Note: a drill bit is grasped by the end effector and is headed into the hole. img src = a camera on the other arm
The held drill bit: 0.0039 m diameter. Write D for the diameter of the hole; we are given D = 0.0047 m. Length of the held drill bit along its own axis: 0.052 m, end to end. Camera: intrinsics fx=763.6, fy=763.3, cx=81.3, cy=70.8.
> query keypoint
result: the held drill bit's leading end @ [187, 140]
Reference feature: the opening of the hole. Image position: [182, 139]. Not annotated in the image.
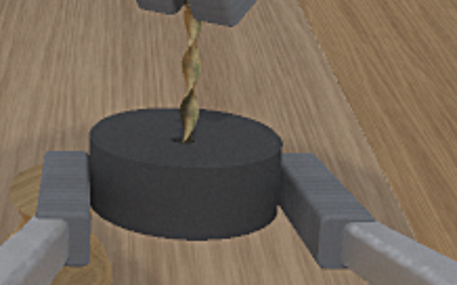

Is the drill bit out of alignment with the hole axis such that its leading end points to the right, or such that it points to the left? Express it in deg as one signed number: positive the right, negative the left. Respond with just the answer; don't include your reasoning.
0

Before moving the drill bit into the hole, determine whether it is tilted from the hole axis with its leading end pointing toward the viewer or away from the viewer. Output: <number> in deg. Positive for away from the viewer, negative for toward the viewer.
3

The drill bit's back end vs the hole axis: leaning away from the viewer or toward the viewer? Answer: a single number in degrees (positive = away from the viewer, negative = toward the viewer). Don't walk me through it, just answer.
-3
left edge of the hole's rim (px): [171, 139]
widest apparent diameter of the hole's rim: 23 px
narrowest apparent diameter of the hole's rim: 7 px
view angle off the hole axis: 73 degrees
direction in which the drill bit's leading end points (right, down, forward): [-0.01, 0.96, 0.27]

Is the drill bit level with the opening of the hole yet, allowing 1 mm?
yes
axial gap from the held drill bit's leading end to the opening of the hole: 0 mm
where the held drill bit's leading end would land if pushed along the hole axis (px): [187, 141]
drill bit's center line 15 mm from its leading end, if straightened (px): [190, 70]
